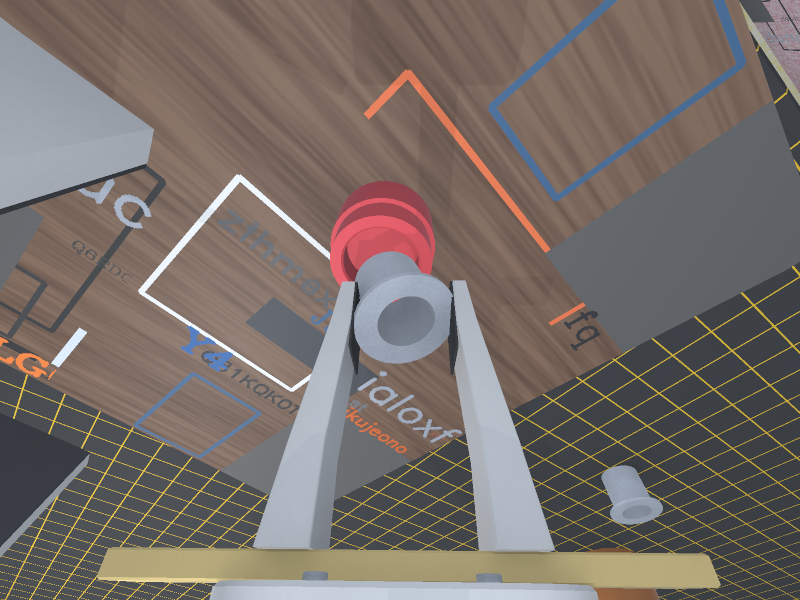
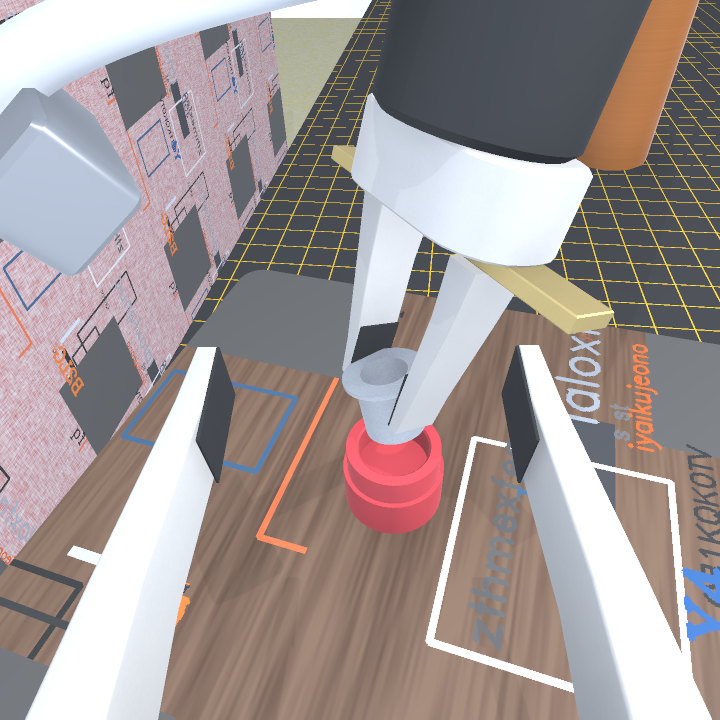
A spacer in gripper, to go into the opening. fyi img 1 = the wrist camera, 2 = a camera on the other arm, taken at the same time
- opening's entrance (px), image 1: [381, 263]
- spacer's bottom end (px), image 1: [387, 281]
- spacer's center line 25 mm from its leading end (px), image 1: [403, 315]
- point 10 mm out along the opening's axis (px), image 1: [379, 276]
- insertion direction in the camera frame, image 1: [0.02, -0.55, 0.83]
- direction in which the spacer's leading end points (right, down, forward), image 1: [-0.25, -0.49, 0.83]
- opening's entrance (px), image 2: [393, 445]
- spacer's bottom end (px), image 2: [396, 424]
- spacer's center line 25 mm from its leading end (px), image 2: [385, 378]
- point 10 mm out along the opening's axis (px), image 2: [393, 430]
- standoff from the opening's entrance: 9 mm
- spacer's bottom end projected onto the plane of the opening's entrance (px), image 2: [395, 437]
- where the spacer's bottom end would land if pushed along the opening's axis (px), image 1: [388, 270]
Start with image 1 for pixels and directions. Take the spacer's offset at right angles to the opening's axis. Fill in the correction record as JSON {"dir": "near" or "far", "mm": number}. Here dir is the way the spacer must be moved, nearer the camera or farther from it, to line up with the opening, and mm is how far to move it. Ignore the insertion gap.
{"dir": "near", "mm": 3}
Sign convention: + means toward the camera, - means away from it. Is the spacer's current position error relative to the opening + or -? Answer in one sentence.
The error is -.
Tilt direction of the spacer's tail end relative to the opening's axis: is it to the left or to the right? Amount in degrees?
right, 15°
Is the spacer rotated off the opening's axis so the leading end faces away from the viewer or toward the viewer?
away
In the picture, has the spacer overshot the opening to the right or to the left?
It has overshot to the right.
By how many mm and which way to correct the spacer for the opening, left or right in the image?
3 mm left
